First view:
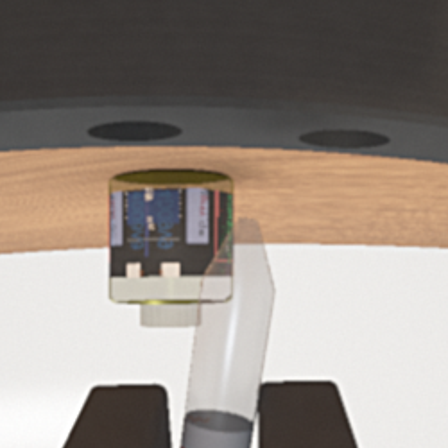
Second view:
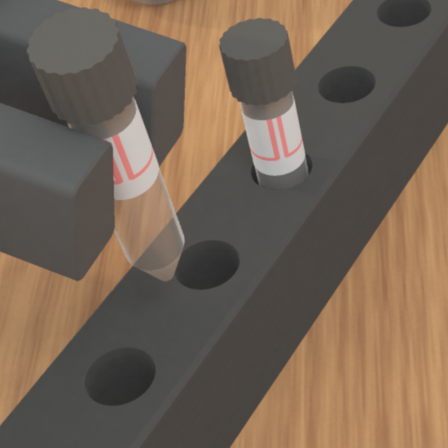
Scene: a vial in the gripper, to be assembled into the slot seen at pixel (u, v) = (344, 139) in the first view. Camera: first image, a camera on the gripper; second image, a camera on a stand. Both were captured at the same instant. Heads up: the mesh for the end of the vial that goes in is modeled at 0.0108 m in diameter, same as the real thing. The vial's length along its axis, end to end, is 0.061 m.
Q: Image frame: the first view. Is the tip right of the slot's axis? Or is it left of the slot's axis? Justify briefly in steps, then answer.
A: Tip at (248, 218), slot at (344, 139)
Gap along the axis ≈ 11.8 mm
Pushed straight in, it lands at (248, 137)
Its miss has a component of 95.6 px left
Scale that way ≈ 7.07 px/mm
Offset = 95.6 / 7.07 = 13.5 mm
Answer: left
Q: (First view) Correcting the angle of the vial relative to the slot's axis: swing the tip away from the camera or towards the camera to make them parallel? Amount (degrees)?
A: away, 3°
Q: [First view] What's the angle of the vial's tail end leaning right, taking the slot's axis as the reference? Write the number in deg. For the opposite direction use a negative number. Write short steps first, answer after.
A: Tip at (248, 218)
30 mm back along its center line: (219, 419)
If it were straight, that would be at (246, 425)
The difference has a component of 28.4 px left
At about 6.71 px/mm, that's 28.4 / 6.71 = 4.2 mm
Its tail end leans asin(4.2 / 30) = 8° that way, so its tip points right
Answer: -8
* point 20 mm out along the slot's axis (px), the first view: (343, 277)
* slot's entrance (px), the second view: (206, 264)
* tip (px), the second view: (166, 274)
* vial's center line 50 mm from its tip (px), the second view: (93, 92)
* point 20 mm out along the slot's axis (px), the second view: (185, 191)
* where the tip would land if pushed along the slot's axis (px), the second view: (180, 316)
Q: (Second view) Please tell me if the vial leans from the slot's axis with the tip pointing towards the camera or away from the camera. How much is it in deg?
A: away, 9°
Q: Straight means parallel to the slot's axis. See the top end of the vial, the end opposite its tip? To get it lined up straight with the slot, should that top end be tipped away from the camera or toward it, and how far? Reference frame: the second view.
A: Away from the camera, 9 degrees.
